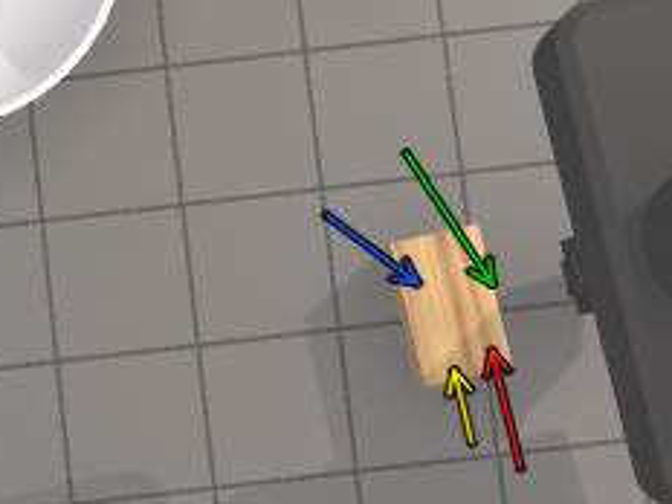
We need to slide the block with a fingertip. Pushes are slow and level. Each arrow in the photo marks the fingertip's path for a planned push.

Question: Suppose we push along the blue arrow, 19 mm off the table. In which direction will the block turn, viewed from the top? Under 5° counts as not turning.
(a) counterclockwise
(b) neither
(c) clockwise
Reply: c
